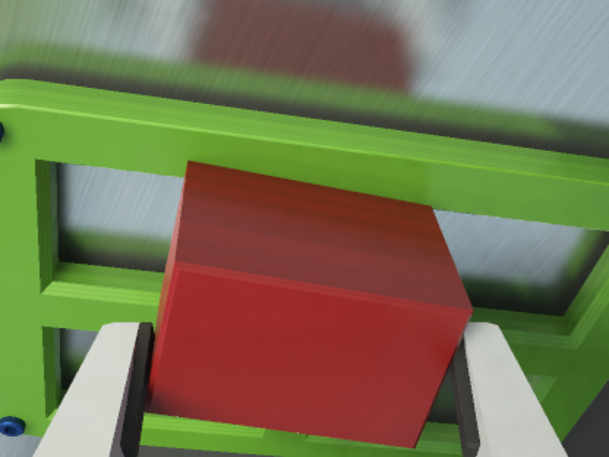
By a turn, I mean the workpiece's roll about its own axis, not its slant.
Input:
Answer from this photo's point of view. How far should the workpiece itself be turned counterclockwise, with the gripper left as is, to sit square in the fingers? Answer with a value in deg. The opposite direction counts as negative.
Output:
14

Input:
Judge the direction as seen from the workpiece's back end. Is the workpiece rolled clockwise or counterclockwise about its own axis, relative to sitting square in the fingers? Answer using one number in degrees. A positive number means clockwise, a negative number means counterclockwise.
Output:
14
